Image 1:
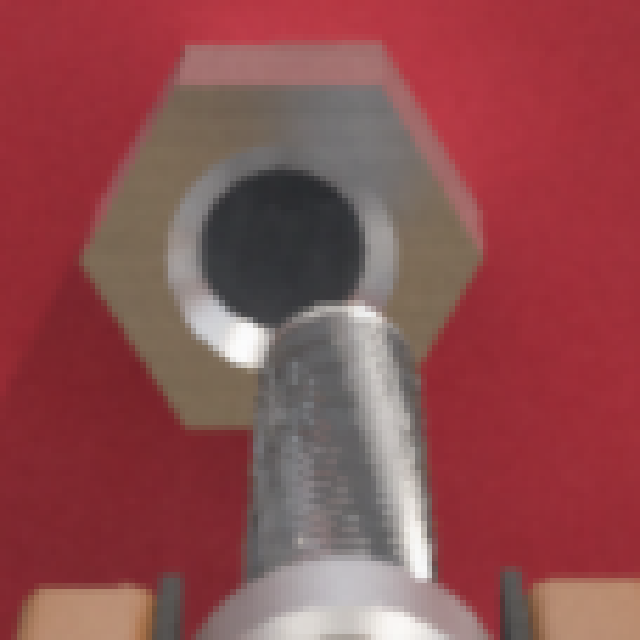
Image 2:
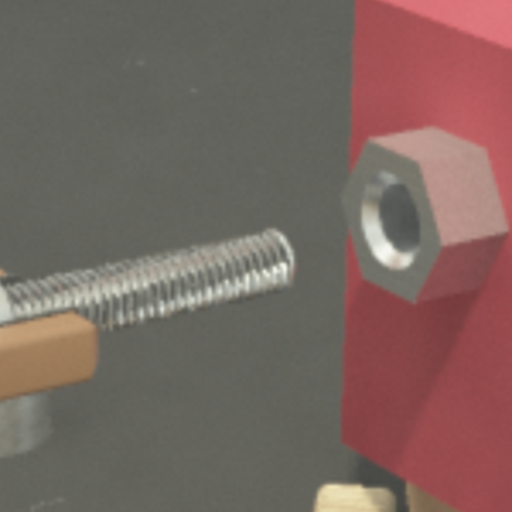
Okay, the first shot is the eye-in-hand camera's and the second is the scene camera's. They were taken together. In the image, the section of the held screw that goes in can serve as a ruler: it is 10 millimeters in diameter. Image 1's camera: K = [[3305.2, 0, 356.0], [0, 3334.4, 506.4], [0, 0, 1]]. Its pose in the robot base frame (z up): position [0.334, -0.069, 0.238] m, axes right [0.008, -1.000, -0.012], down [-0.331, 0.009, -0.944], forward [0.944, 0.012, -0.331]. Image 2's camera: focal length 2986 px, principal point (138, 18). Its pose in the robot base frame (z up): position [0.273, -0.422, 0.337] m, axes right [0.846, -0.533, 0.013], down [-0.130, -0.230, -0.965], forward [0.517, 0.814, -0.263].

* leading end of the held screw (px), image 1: (338, 380)
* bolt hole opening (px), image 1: (281, 258)
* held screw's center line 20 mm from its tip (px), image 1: (339, 489)
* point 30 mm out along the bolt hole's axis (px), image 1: (266, 392)
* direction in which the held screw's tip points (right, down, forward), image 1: [-0.01, -0.33, 0.94]
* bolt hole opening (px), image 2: (390, 220)
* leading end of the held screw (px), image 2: (277, 260)
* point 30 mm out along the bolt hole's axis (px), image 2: (234, 252)
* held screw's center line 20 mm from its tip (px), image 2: (170, 283)
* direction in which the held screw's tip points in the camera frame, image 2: [0.84, -0.13, 0.53]
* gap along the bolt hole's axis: 25 mm
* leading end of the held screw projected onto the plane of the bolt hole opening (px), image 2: (405, 233)
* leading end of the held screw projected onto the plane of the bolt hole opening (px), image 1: (343, 271)
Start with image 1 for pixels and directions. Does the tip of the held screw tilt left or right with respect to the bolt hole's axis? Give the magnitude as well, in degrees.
1 degree left
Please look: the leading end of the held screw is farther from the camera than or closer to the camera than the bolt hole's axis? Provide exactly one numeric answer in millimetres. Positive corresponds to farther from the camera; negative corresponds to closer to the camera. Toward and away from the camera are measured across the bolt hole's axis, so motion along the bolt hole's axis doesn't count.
1
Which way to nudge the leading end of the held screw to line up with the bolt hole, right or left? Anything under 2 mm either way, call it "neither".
left
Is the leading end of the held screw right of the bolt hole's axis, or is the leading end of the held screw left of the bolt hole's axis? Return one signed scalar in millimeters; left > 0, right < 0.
-4
